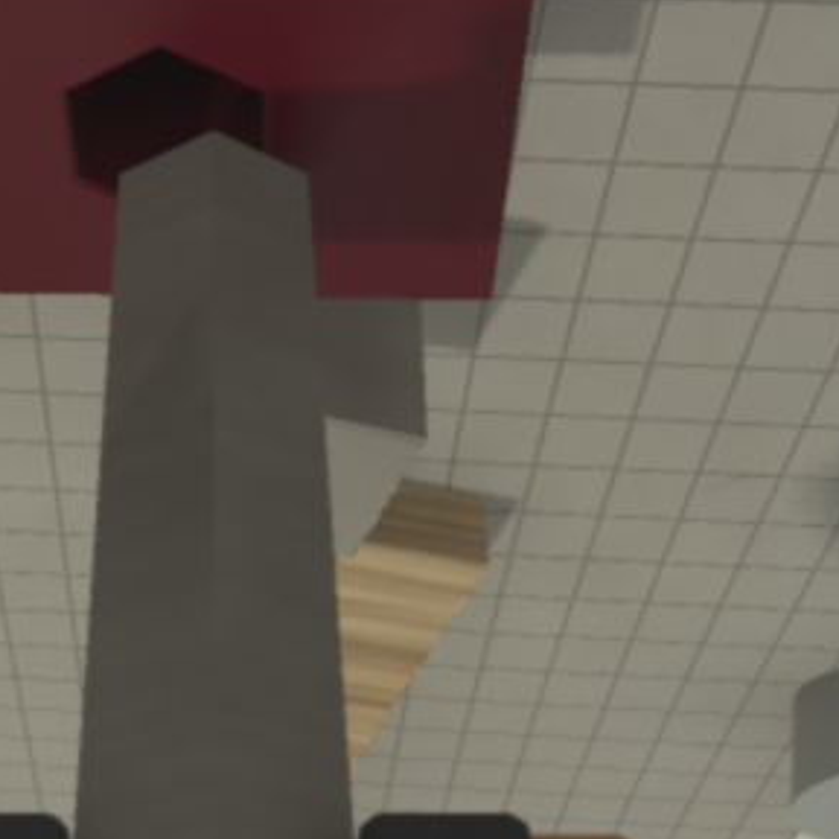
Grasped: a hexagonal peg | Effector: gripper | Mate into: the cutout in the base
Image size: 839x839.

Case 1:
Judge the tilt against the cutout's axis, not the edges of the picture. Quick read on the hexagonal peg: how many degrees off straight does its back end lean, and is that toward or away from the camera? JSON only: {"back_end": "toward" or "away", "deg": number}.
{"back_end": "toward", "deg": 4}

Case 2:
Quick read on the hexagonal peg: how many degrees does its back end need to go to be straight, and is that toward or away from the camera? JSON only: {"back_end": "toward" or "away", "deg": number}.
{"back_end": "away", "deg": 4}

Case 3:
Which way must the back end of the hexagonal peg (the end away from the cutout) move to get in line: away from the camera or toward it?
Away from the camera

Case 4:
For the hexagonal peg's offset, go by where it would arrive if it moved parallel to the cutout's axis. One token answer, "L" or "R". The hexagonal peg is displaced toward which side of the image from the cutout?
R

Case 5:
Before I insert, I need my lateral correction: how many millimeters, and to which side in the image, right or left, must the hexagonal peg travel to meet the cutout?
4 mm, left

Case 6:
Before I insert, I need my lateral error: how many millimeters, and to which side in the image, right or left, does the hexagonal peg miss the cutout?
4 mm, right

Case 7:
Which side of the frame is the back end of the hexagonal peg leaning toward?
Right

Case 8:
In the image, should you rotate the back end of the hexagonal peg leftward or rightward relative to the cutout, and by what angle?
Leftward, 3°

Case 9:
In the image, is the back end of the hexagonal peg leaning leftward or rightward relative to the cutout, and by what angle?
Rightward, 3°

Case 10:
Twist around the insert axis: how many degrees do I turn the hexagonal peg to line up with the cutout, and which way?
2°, counterclockwise

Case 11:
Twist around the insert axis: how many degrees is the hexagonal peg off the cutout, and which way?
2°, clockwise

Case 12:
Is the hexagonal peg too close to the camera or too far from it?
Too far
